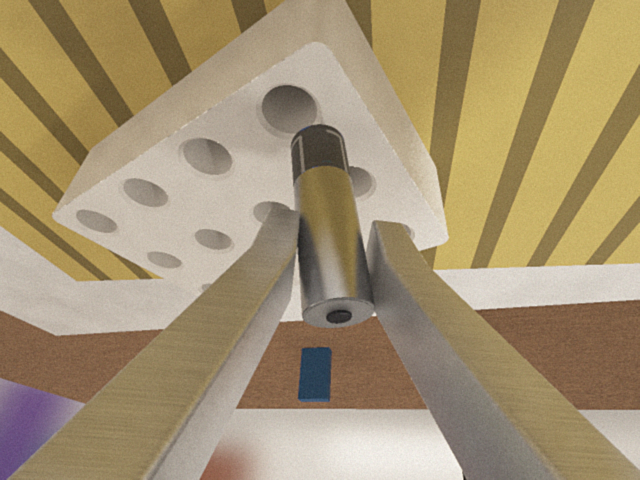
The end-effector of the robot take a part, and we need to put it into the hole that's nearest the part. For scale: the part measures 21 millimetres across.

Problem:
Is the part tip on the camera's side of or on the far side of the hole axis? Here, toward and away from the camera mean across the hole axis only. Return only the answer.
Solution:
Far side
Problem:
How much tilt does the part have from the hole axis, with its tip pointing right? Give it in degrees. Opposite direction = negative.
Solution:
-8.2
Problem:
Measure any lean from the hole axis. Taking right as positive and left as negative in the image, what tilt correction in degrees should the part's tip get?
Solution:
8.2°
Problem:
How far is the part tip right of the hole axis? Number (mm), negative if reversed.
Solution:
12.6
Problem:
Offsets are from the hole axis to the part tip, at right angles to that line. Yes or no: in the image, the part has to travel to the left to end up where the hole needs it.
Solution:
Yes
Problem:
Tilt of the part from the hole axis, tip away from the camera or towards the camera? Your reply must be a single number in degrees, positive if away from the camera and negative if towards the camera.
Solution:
-0.1
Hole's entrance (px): [289, 113]
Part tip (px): [317, 145]
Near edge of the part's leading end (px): [321, 123]
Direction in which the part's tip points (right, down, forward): [-0.08, -0.83, 0.55]
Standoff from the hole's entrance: 12.2 mm
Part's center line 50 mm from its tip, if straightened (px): [308, 253]
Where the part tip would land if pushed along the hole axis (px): [319, 125]
